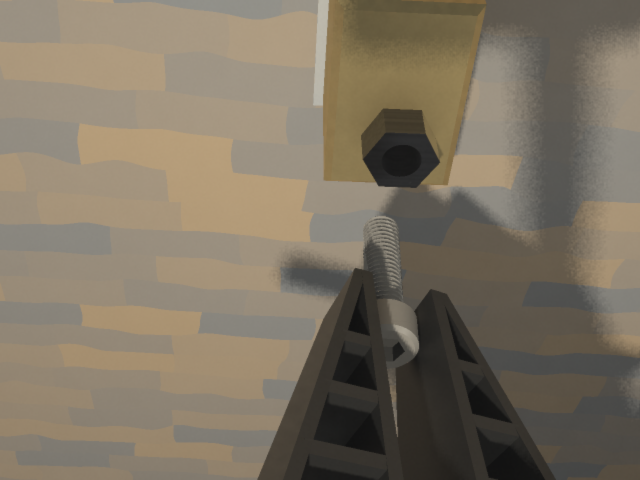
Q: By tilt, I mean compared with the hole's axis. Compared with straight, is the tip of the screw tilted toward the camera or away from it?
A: The tip is tilted 3° away from the camera.

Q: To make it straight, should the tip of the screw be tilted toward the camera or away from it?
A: The tip should be tilted 3° toward the camera.

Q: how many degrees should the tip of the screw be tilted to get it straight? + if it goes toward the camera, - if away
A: +3°

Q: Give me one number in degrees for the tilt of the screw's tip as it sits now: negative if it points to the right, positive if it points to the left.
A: -2°

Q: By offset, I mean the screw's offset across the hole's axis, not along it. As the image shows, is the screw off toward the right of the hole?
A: No

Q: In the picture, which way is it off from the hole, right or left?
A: left

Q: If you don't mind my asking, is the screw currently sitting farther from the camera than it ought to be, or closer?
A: farther
